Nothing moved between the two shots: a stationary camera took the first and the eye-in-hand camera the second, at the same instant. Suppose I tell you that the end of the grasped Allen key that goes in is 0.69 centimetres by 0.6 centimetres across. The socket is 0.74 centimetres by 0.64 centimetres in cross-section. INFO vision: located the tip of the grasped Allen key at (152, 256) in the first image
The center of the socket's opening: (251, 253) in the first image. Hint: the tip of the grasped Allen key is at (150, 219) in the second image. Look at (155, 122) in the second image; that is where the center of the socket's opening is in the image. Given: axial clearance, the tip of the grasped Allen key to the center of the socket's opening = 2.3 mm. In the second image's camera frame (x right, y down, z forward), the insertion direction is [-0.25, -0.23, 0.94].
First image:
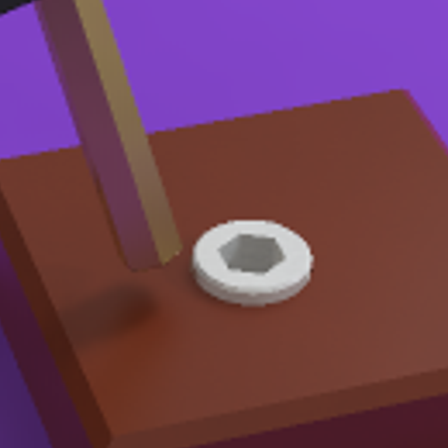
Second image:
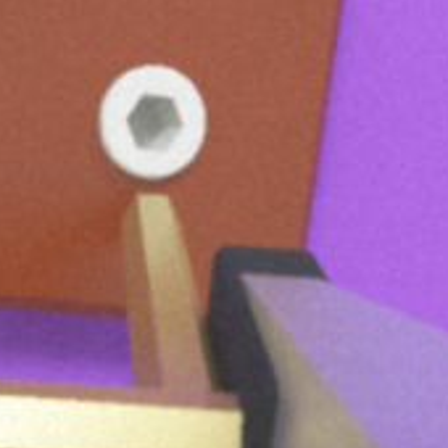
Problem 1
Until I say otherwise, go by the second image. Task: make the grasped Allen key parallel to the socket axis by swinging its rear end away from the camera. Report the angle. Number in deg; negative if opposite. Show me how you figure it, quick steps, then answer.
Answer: Leading end at (150, 219)
50 mm back along its center line: (175, 377)
If it were straight, that would be at (338, 252)
The difference has a component of 139.7 px closer to the camera
At about 11.67 px/mm, that's 139.7 / 11.67 = 12.0 mm
Its rear end leans asin(12.0 / 50) = 14° that way, so its leading end points farther from the camera
Answer: 14
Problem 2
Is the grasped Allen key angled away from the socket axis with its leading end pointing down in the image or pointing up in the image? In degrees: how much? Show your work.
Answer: Leading end at (150, 219)
50 mm back along its center line: (175, 377)
If it were straight, that would be at (338, 252)
The difference has a component of 132.1 px down in the image
At about 12.54 px/mm, that's 132.1 / 12.54 = 10.5 mm
Its rear end leans asin(10.5 / 50) = 12° that way, so its leading end points up in the image
Answer: Up, 12°
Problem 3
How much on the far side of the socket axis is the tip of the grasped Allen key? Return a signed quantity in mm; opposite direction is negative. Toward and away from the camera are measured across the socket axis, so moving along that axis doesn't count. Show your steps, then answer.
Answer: The second image: leading end at (150, 219), socket at (155, 122)
The first image: leading end at (152, 256), socket at (251, 253)
Let g be the gap along the axis, d the offset away from the second image's camera, and s the offset downward in the second image
s ≈ 11.1 mm
In the second image it looks -1.2 mm out along the axis: 0.3 g + 0.95 d - 0.12 s = -1.2
In the first image it looks -0.7 mm out along the axis: 0.79 g - 0.56 d - 0.25 s = -0.7
Solving: g = 2.2 mm, d = -0.6 mm
Answer: -0.6
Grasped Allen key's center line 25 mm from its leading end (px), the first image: (82, 45)
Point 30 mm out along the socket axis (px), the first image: (260, 12)
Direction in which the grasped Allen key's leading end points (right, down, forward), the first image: [0.28, 0.84, 0.46]
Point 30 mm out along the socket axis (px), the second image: (251, 115)
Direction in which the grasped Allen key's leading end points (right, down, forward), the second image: [0.01, -0.43, 0.90]
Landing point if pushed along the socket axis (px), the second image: (144, 218)
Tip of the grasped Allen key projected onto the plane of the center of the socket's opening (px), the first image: (152, 273)
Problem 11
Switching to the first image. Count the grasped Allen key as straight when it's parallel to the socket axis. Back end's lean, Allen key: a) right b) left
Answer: b
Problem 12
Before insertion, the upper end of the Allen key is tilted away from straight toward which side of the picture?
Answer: Left
